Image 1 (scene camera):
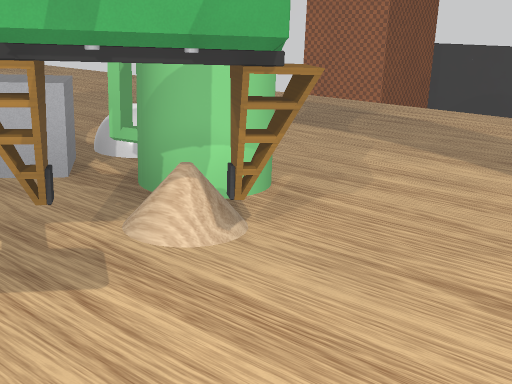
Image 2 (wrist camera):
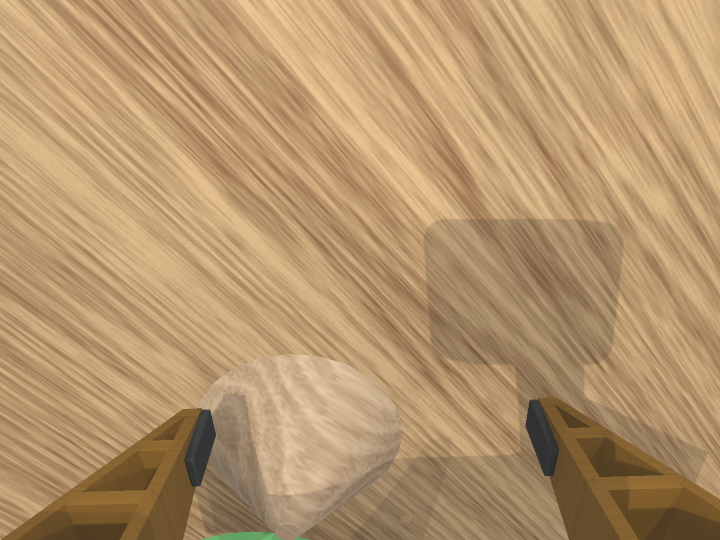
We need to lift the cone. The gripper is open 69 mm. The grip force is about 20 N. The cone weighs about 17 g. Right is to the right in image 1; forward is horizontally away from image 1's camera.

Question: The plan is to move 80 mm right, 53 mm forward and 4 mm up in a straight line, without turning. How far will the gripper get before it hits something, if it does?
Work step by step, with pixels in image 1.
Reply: Path of the gripper's tip: (143, 199) to (327, 168)
Height above the table: 21 mm to 24 mm
After 52 mm, a finger hits the cone at (172, 179).
Answer: About 52 mm
